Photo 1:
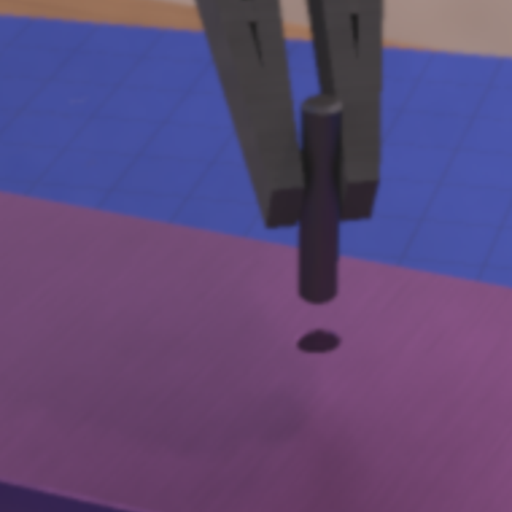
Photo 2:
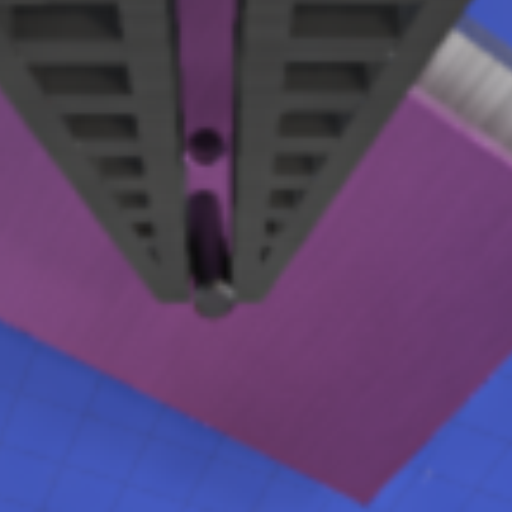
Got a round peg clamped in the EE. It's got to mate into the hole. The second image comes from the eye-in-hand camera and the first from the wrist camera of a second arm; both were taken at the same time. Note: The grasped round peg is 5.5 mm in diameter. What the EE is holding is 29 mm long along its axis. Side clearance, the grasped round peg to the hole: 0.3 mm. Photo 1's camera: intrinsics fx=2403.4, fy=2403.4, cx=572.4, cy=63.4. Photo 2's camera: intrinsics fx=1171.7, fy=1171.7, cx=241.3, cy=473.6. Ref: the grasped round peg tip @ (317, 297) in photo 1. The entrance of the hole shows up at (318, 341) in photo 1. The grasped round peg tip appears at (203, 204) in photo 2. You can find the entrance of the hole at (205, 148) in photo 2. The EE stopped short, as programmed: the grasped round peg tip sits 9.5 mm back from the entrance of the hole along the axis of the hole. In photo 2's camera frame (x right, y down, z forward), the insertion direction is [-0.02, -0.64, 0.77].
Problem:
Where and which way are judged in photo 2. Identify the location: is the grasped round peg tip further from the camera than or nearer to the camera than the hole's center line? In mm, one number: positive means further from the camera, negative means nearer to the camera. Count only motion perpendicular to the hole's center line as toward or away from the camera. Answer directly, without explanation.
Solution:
+4.5
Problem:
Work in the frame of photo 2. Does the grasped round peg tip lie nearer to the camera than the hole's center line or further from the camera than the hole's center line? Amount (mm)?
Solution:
further, 4.5 mm
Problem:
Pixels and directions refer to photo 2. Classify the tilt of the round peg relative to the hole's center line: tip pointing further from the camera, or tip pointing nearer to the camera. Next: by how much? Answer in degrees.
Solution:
further, 1°
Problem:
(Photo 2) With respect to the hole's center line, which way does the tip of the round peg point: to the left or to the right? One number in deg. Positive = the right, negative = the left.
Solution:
-3
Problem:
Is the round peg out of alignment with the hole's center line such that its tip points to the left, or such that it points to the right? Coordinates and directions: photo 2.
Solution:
left
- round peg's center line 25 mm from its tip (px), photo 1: (321, 127)
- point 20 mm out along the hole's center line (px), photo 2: (205, 209)
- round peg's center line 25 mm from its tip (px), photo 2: (212, 288)
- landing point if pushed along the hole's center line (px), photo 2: (203, 176)
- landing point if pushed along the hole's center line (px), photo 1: (319, 358)
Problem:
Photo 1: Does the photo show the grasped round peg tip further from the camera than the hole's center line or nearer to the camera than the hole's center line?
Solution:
nearer
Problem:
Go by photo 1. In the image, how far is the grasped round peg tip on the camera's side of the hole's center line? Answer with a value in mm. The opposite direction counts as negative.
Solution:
+4.5
